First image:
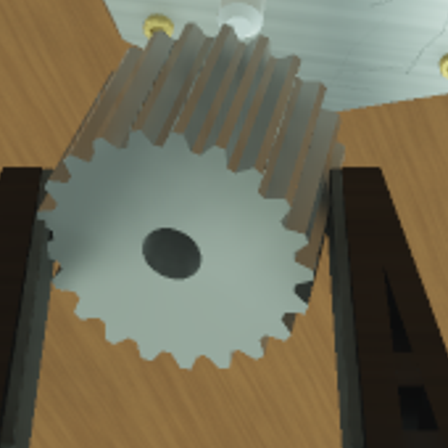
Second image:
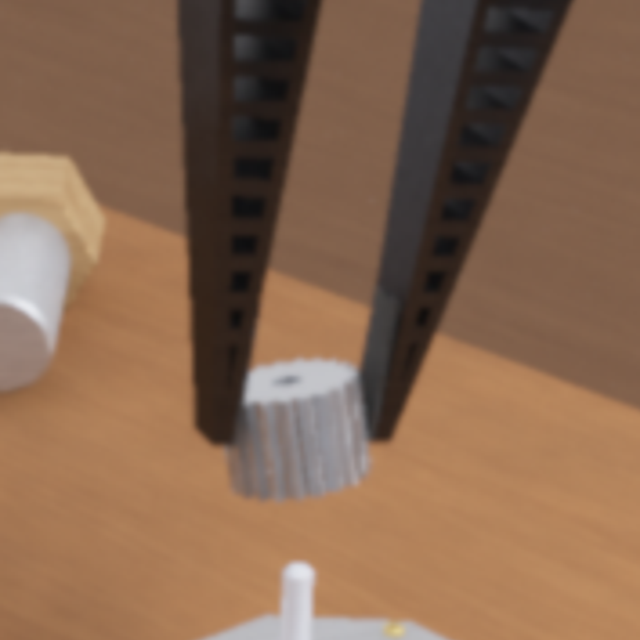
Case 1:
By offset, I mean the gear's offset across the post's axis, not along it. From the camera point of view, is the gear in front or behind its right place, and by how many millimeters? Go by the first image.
In front, 1.0 mm
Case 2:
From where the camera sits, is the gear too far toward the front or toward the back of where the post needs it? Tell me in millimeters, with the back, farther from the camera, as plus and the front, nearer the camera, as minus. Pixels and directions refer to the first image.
-1.0 mm
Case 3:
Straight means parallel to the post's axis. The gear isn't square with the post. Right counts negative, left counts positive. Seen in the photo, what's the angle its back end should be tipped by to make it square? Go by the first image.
-8°
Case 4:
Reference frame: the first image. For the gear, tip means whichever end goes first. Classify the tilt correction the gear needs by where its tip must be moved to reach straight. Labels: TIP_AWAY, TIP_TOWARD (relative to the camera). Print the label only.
TIP_TOWARD
